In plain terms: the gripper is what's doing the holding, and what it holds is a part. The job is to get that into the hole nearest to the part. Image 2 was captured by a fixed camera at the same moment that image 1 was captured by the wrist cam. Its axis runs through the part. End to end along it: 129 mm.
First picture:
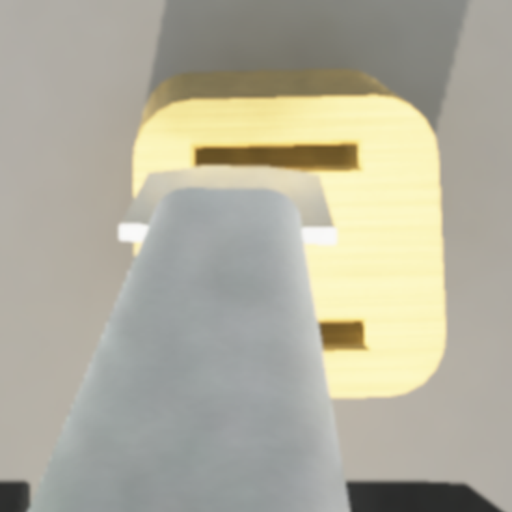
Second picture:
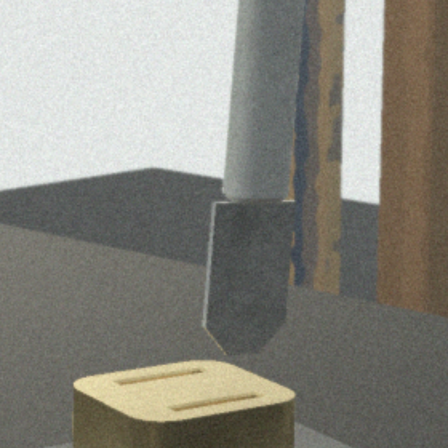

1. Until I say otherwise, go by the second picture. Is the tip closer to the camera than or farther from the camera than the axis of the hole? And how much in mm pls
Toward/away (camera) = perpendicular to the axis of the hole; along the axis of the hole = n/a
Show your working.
Tip at [241, 354], hole at [216, 401]
Gap along the axis ≈ 11.8 mm
Pushed straight in, it lands at [241, 398]
Its miss has a component of 3.6 px farther from the camera
Scale that way ≈ 1.08 px/mm
Offset = 3.6 / 1.08 = 3.3 mm
Answer: 3.3 mm farther

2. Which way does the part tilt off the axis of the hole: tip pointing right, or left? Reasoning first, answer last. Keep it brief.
Tip at [241, 354]
50 mm back along its center line: [257, 166]
If it were straight, that would be at [244, 166]
The difference has a component of 13.0 px right
At about 3.85 px/mm, that's 13.0 / 3.85 = 3.4 mm
Its back end leans asin(3.4 / 50) = 4° that way, so its tip points left
Answer: left

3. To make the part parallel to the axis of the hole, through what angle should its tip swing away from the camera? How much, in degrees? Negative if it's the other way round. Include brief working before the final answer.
If it were straight, the part would be seen about 75° from end-on
It's seen about 76° from end-on
Its back end leans 76 - 75 = 1° farther from the camera, so its tip points closer to the camera
Answer: +1

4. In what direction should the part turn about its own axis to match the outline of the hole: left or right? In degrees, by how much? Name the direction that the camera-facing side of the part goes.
1° right

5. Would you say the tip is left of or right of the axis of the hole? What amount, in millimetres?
6.5 mm right

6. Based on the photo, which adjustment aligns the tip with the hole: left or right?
left
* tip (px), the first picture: [234, 169]
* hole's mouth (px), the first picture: [276, 157]
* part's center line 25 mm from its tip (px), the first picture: [230, 204]
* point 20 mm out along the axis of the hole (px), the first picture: [288, 185]
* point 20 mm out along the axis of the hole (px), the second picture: [217, 326]
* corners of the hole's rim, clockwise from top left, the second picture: [168, 406], [254, 392], [262, 395], [176, 410]
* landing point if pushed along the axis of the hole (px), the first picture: [231, 153]
